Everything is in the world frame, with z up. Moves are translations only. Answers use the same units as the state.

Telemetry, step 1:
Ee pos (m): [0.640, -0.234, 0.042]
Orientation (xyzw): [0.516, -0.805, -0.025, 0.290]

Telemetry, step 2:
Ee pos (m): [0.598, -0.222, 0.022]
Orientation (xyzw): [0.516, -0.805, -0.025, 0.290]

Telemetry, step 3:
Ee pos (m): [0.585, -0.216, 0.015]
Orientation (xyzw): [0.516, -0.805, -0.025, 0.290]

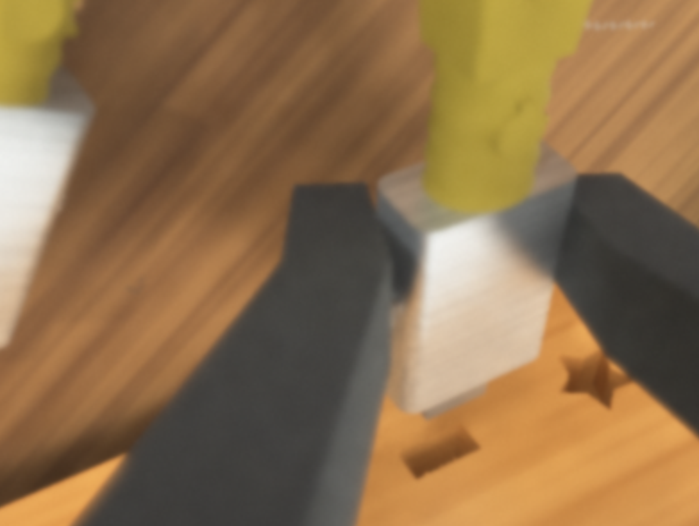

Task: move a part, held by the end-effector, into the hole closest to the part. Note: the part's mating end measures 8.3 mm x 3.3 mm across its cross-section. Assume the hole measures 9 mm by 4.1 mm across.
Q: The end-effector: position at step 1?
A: [0.640, -0.234, 0.042]
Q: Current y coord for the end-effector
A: -0.216
